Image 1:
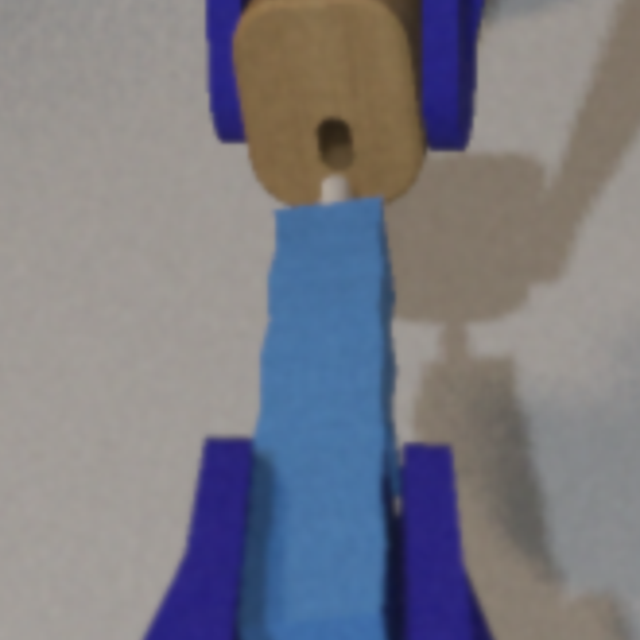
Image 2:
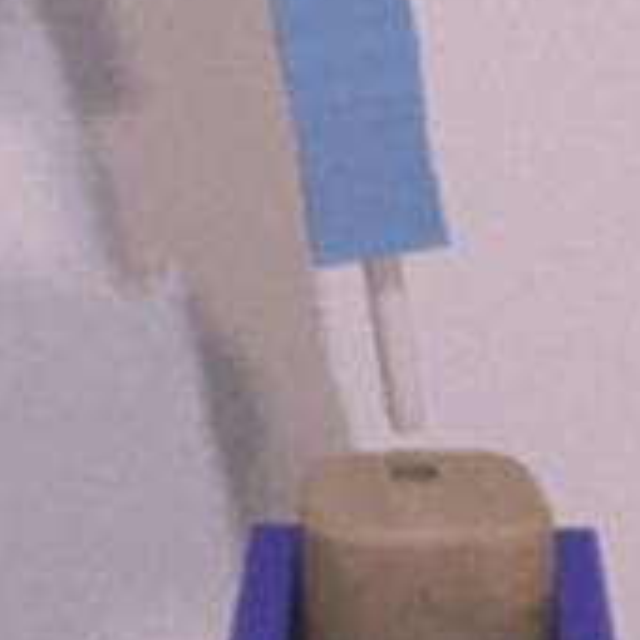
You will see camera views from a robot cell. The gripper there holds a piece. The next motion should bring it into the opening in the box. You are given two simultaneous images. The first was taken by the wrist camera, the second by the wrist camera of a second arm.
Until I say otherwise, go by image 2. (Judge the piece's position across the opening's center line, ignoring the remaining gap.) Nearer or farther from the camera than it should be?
farther
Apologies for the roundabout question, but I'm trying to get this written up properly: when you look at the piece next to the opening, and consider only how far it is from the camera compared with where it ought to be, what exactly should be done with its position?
Move it closer to the camera
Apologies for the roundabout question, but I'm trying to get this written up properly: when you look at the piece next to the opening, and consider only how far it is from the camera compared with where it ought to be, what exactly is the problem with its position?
It's too far from the camera
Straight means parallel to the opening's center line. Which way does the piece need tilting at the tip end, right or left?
Left
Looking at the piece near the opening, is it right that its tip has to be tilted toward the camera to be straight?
Yes
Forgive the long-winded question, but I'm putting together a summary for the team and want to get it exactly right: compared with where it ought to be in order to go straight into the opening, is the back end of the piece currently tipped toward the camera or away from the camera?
Toward
